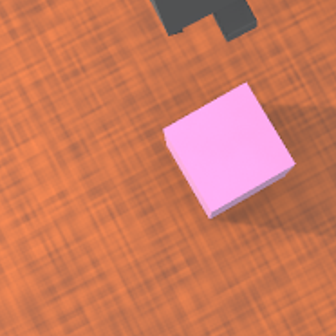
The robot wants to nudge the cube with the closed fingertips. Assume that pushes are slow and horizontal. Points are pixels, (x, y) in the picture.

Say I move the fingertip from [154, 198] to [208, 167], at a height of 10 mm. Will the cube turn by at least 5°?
No
